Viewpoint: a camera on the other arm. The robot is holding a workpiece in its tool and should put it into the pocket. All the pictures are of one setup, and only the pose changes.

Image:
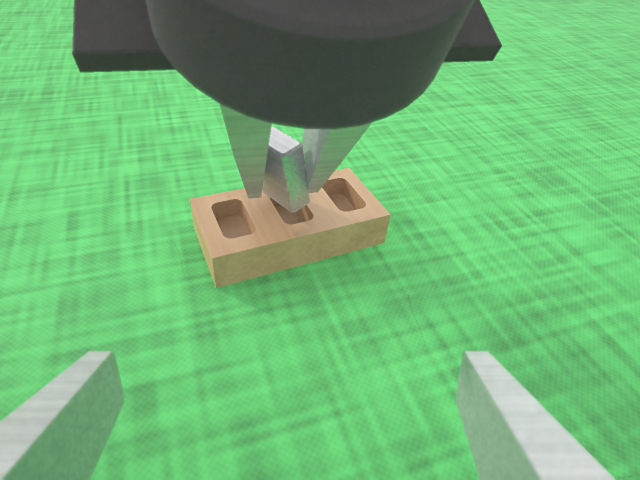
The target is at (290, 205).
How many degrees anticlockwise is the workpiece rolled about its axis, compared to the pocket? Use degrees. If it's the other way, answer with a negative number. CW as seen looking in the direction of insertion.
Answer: 19.1

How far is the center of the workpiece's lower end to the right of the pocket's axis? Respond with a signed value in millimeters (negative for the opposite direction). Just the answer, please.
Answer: -2

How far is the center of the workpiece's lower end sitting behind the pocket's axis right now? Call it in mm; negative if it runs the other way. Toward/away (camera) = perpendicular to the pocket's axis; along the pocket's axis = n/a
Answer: 1

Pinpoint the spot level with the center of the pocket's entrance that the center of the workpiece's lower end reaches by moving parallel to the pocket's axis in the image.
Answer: (286, 204)

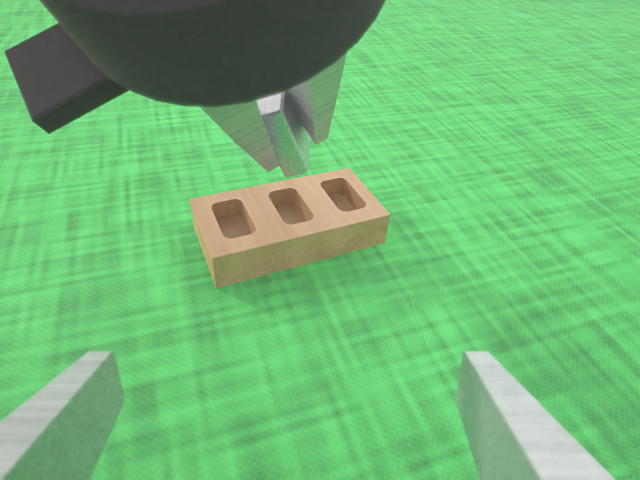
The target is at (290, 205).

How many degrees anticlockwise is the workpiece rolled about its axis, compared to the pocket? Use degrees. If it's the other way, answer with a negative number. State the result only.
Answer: -25.7

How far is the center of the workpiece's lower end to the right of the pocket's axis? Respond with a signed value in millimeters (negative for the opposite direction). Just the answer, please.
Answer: 2

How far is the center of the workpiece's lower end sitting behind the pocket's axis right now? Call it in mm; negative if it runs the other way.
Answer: 4

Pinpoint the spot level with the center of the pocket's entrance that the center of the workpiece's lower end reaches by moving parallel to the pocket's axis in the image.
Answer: (296, 199)

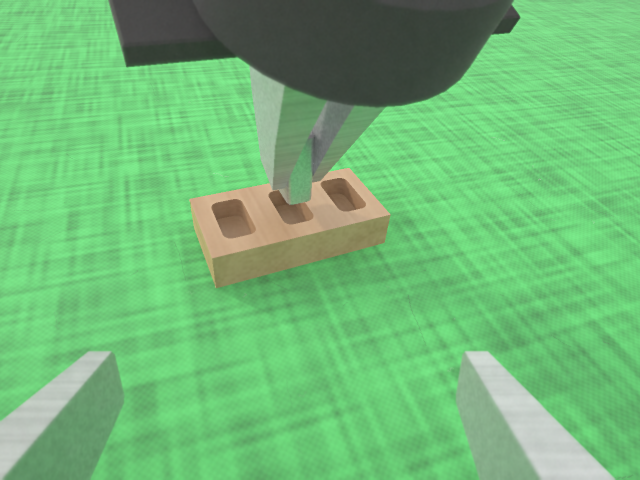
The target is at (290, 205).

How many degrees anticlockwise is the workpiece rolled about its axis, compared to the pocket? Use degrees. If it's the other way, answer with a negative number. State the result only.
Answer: 0.0

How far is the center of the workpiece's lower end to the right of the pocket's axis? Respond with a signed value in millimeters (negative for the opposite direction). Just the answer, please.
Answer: 0

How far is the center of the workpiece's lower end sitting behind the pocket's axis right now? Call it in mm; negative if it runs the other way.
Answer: 0

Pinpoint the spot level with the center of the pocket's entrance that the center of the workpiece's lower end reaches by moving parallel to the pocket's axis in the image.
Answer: (290, 205)

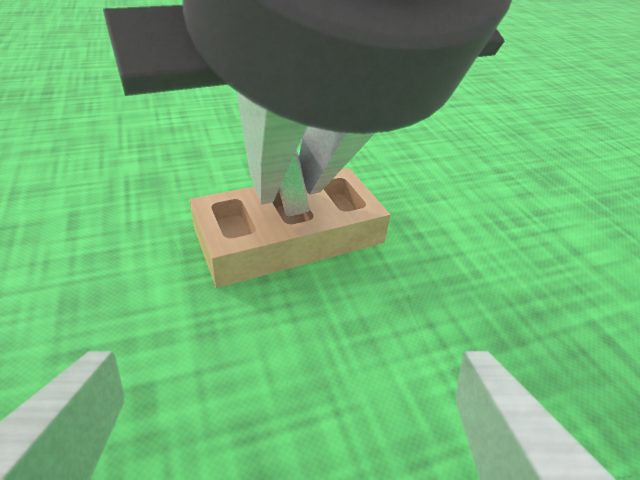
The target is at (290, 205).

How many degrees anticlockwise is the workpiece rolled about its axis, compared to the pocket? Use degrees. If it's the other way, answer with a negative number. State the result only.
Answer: -13.1

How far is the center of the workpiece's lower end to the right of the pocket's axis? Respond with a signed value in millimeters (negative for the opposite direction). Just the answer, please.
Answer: 2

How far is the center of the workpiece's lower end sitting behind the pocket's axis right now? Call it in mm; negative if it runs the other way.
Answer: 2

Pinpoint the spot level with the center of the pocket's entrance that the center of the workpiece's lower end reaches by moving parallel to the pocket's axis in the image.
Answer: (294, 202)

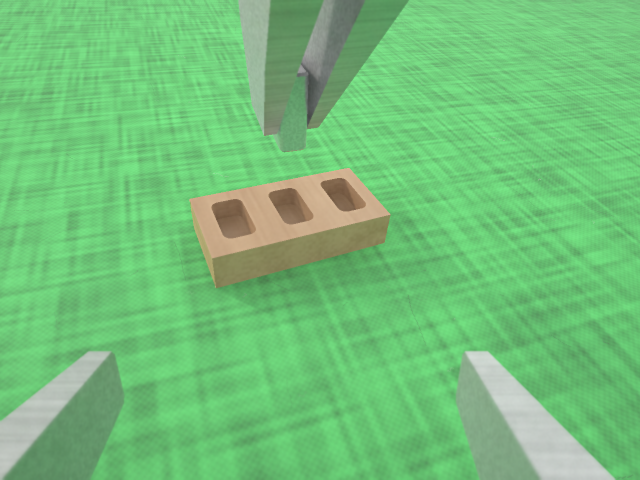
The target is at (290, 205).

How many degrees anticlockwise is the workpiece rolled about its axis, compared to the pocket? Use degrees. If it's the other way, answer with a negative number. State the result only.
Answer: -6.0

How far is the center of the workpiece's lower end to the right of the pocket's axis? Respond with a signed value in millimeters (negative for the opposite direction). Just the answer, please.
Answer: -2

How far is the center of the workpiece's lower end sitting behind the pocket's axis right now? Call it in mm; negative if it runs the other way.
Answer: 5

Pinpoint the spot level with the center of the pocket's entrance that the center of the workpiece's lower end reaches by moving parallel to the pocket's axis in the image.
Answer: (285, 197)

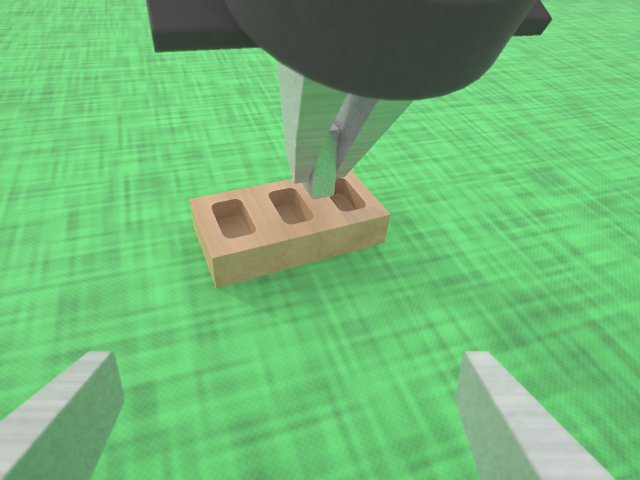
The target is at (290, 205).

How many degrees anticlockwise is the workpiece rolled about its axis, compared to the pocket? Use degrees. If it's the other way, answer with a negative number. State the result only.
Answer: -2.6

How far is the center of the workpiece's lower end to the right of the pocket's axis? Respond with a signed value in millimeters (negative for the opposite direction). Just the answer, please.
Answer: 9

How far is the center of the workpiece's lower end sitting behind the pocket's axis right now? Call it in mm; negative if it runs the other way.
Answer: 4

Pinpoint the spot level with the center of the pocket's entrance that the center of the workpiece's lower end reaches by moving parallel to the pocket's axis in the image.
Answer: (313, 201)

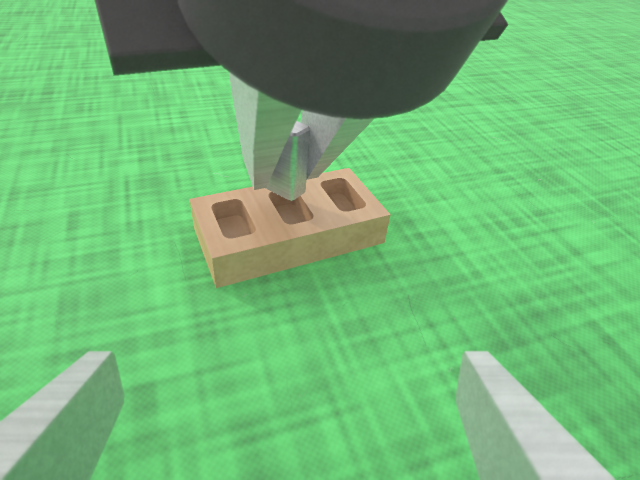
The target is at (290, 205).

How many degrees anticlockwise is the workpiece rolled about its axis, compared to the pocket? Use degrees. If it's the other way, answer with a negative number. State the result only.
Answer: 30.0

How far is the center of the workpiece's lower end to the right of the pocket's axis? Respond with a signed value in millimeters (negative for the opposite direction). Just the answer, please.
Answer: -5

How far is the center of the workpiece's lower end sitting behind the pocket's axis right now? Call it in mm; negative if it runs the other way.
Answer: 2

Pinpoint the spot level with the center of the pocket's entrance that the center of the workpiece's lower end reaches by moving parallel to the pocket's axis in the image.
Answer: (279, 202)

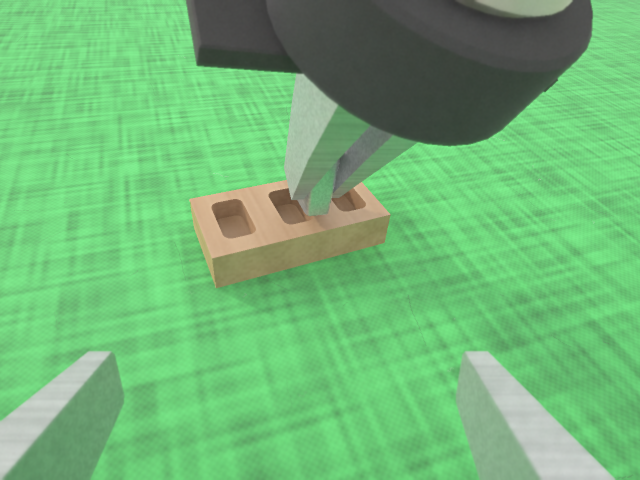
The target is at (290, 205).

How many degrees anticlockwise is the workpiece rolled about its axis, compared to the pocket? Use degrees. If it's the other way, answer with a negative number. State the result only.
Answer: -3.4

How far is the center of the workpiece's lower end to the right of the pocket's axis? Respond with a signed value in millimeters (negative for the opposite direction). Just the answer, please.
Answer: 7

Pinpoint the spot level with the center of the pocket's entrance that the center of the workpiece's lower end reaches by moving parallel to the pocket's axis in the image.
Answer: (308, 206)
